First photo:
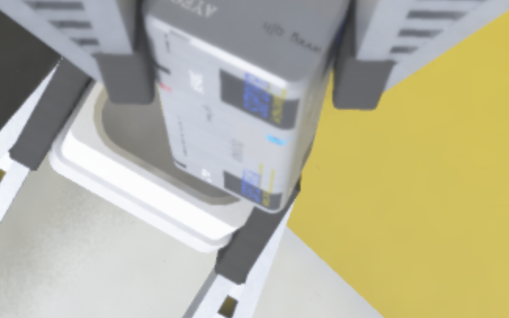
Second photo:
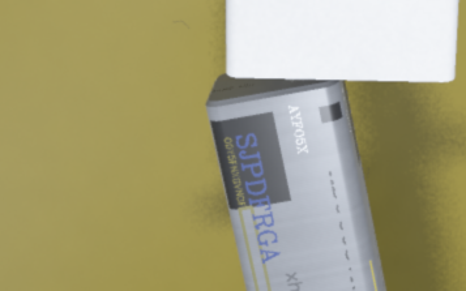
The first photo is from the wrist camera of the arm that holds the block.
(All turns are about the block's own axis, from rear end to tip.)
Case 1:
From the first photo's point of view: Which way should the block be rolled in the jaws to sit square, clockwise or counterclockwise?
counterclockwise
